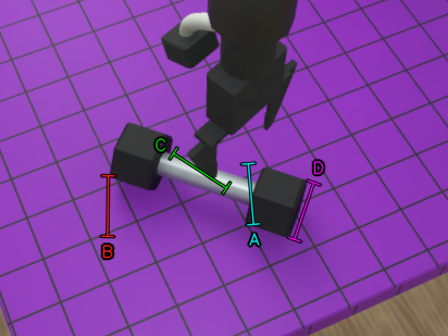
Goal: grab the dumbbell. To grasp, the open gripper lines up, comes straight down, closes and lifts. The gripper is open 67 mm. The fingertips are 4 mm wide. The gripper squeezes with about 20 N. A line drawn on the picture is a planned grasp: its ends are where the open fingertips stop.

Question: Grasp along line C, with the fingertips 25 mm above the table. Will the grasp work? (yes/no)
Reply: no
